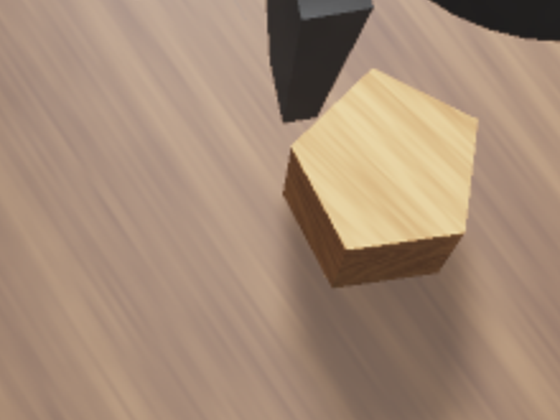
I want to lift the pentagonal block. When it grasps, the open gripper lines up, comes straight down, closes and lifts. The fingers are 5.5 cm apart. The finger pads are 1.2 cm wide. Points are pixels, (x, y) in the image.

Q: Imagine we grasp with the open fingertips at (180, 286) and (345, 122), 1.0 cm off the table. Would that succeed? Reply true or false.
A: false
